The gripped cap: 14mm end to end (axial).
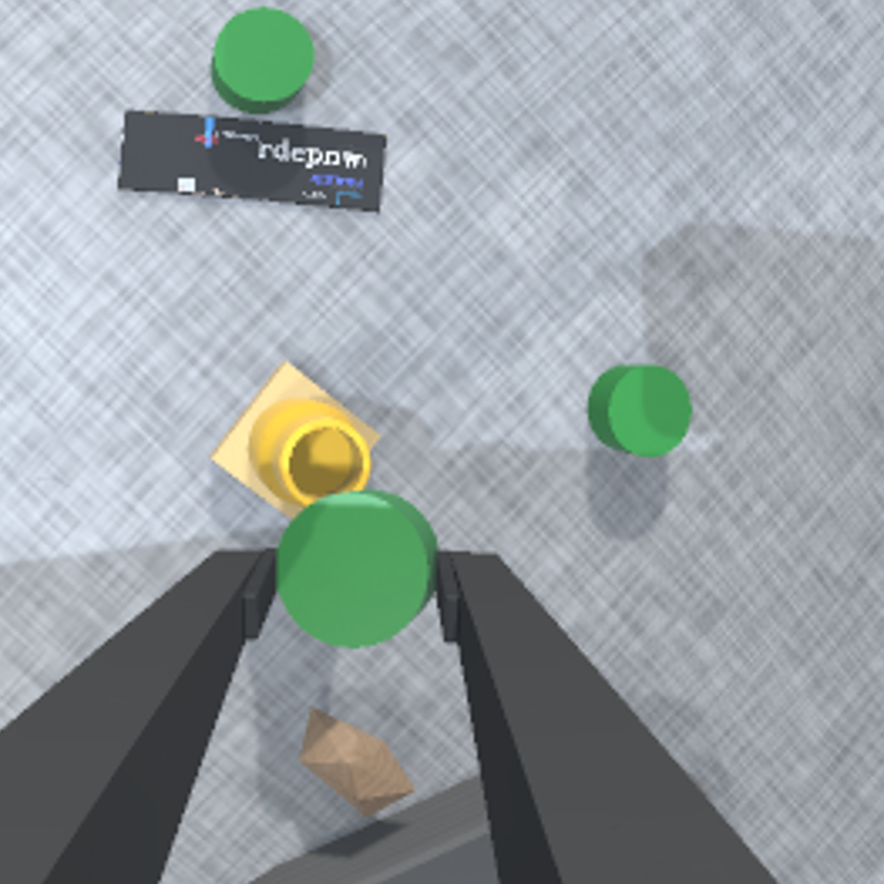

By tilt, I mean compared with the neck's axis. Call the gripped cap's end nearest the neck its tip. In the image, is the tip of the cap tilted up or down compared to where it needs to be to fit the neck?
down
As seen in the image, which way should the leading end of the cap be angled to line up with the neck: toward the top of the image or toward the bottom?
top
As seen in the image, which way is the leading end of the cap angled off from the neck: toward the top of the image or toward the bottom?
bottom
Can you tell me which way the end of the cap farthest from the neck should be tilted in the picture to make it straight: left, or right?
Right
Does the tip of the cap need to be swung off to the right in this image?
No.
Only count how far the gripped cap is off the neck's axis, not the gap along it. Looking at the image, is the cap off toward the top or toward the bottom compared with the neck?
It's off toward the bottom of the image.
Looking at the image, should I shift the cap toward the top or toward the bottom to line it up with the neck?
Shift it toward the top of the image.
